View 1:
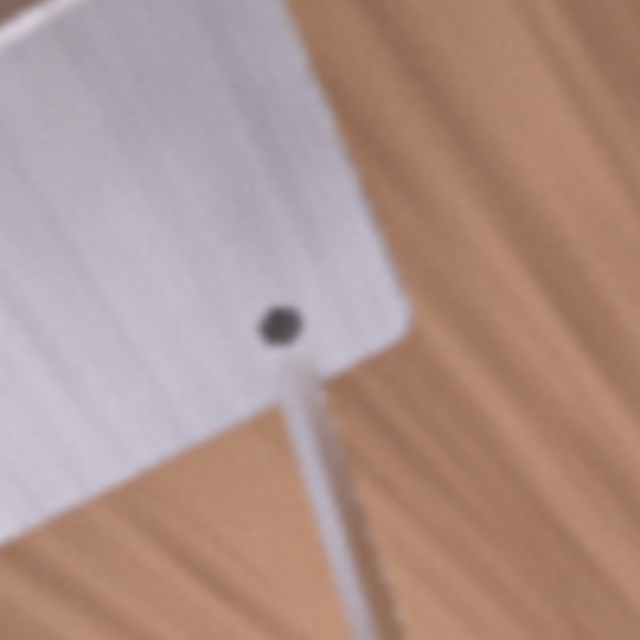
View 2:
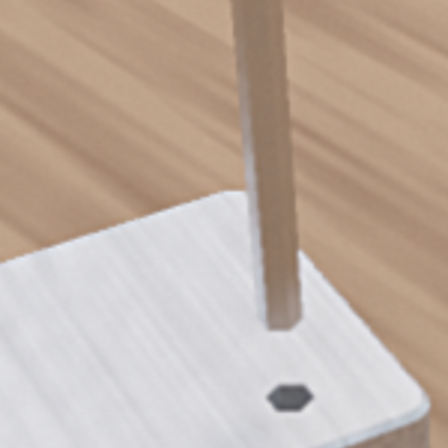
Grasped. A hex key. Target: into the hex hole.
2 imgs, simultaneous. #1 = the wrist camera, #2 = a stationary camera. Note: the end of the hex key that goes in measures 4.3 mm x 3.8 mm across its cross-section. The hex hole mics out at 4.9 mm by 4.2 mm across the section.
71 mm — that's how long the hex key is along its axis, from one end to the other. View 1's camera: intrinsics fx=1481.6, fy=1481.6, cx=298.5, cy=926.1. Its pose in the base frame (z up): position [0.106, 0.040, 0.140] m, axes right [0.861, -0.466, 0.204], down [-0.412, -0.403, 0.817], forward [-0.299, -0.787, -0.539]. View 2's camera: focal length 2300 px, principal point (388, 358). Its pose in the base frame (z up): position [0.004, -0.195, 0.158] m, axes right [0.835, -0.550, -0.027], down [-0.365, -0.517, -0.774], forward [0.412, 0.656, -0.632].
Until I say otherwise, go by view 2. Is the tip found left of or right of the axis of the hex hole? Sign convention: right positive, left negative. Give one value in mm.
-0.4
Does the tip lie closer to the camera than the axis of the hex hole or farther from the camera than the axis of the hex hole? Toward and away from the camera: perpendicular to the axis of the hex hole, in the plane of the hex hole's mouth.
Farther
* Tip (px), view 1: (295, 372)
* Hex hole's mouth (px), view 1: (281, 326)
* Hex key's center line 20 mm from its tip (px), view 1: (342, 519)
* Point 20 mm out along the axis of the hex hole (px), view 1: (326, 462)
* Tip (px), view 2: (280, 320)
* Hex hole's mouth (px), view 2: (290, 397)
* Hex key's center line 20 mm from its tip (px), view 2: (267, 142)
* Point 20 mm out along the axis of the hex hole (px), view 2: (278, 227)
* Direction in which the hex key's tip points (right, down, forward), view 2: [0.03, 0.77, 0.64]
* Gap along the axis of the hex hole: 8.5 mm
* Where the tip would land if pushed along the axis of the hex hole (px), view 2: (285, 390)
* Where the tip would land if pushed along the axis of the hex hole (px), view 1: (276, 316)
